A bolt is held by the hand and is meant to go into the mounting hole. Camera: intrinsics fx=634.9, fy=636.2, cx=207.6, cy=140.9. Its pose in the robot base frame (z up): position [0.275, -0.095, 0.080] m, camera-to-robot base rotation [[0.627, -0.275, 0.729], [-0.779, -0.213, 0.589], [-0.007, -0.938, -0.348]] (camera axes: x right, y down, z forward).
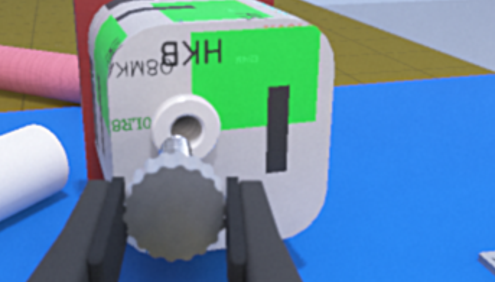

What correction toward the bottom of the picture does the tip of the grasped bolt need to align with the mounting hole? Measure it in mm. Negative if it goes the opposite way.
-1.0
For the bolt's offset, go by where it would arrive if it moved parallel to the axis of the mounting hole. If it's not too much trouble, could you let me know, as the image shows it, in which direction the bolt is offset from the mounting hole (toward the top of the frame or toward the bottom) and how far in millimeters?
Toward the bottom of the frame, 1.0 mm
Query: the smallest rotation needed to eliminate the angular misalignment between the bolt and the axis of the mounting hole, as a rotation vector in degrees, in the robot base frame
[3, -2, 12]
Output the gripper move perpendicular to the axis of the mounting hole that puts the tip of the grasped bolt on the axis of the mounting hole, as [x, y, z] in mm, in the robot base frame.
[3.0, -2.2, 0.9]
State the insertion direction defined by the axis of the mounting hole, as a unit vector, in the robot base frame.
[0.59, 0.81, 0.00]
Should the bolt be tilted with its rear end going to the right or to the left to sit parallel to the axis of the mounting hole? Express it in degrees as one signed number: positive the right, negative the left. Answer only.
12.2
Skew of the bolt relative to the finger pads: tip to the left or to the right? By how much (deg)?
left, 2.7 deg
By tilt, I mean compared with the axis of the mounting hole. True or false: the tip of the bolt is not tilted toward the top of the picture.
True
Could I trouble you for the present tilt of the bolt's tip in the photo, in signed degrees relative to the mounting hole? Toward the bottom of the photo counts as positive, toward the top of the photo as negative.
+3.4°
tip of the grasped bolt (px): (175, 150)
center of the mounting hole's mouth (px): (187, 131)
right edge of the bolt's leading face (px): (191, 150)
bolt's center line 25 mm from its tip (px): (175, 203)
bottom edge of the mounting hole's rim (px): (187, 147)
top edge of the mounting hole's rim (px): (186, 116)
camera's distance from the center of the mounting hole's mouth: 12.2 cm
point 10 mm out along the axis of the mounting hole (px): (199, 149)
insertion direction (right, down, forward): [-0.26, -0.33, 0.91]
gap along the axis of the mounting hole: 6.8 mm
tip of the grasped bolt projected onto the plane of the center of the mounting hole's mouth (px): (168, 138)
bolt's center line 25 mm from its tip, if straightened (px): (212, 210)
